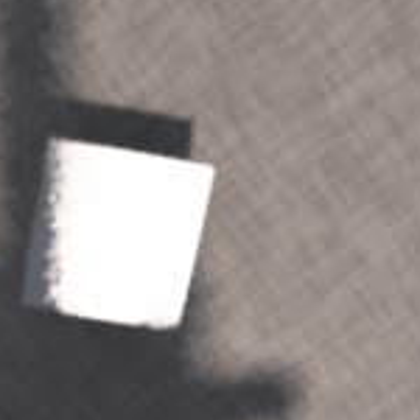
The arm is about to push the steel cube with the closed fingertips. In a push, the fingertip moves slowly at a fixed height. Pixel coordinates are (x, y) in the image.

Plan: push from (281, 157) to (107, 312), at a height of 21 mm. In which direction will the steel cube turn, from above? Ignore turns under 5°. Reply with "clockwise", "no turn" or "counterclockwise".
clockwise
